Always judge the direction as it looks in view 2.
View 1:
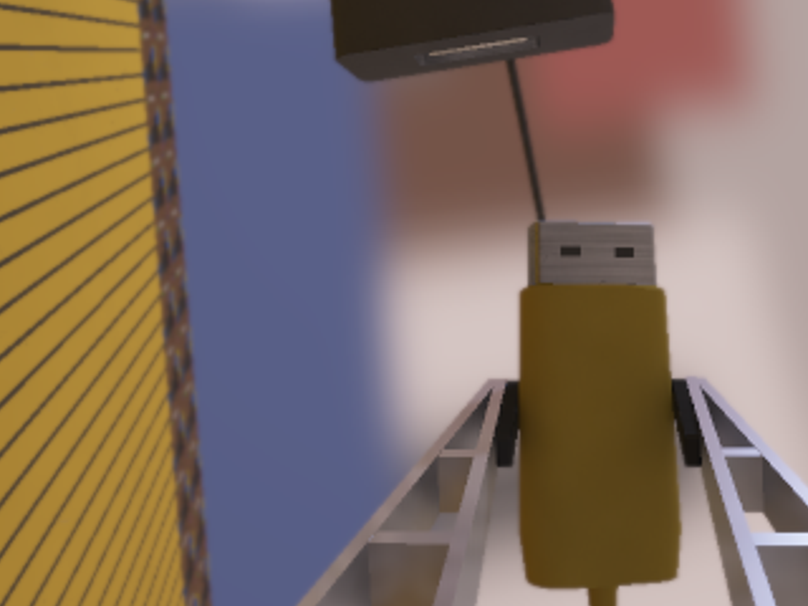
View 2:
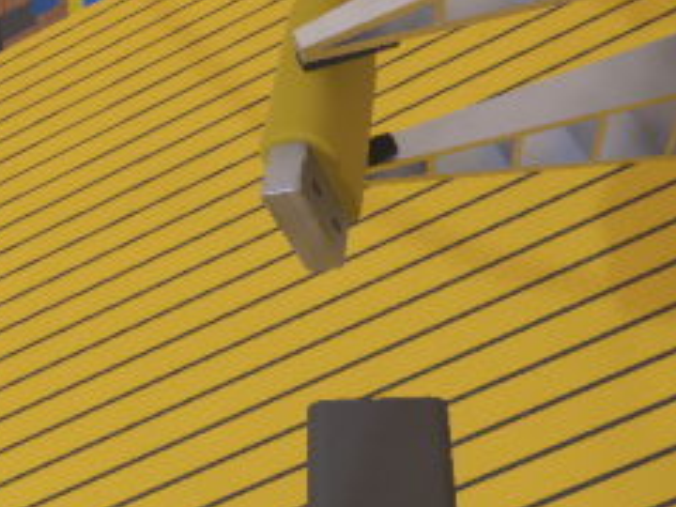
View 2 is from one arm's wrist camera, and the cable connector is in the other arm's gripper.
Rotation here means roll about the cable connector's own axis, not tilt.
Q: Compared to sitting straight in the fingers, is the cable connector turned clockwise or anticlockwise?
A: Anticlockwise
